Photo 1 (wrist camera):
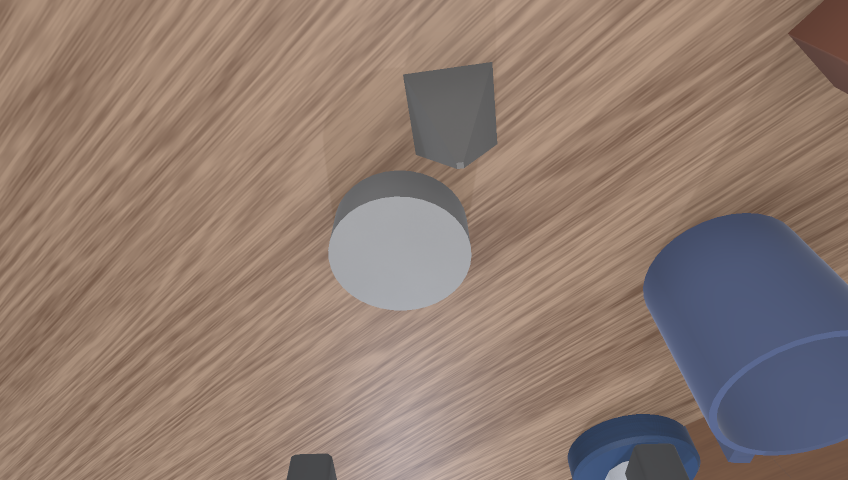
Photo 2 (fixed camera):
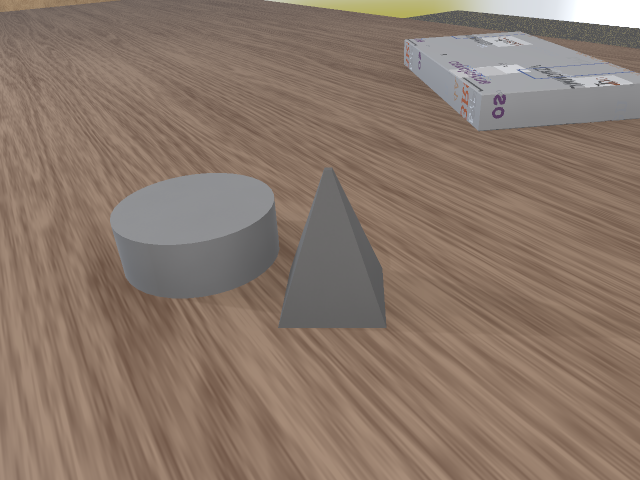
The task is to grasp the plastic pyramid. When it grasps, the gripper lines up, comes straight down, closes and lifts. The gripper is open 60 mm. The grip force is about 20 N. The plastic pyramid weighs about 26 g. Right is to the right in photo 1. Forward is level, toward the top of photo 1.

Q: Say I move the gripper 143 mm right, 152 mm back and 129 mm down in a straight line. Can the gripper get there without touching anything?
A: No.
